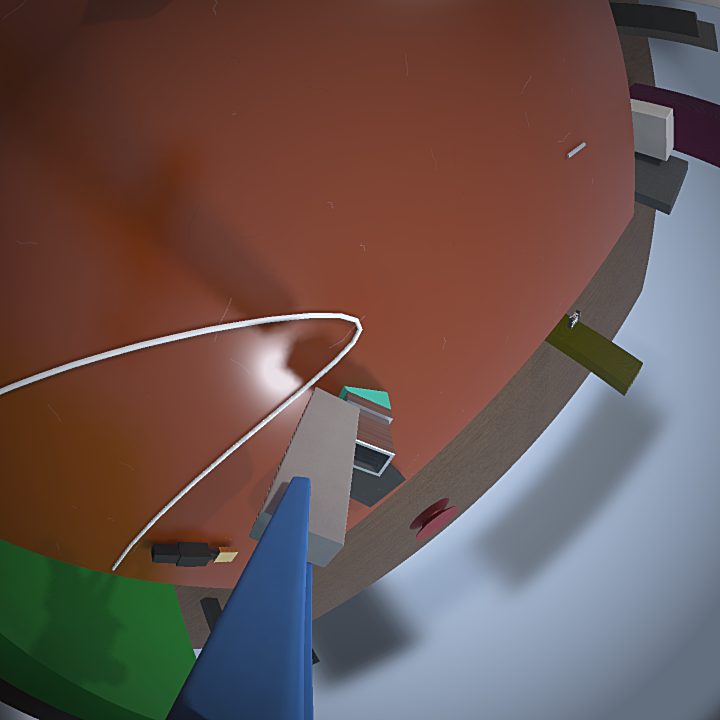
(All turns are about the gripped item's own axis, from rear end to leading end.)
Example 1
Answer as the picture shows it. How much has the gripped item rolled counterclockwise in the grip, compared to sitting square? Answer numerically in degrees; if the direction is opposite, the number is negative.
-23.7

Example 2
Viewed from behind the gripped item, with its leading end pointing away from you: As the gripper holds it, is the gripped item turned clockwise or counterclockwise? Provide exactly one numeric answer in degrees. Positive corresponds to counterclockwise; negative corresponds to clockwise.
-23.7

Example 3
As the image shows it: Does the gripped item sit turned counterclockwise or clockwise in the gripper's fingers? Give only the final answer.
clockwise
